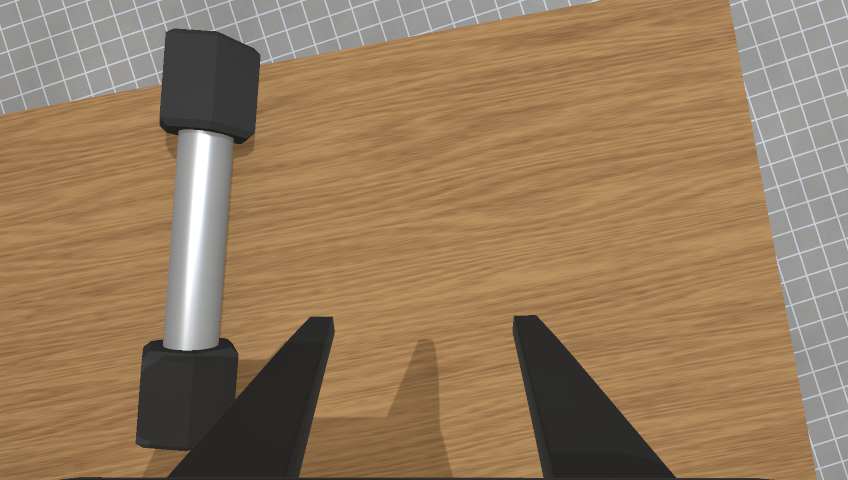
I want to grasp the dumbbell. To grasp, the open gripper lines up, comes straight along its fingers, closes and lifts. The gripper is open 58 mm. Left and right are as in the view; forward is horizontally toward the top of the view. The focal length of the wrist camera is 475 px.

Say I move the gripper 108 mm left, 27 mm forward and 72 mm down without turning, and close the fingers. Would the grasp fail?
No
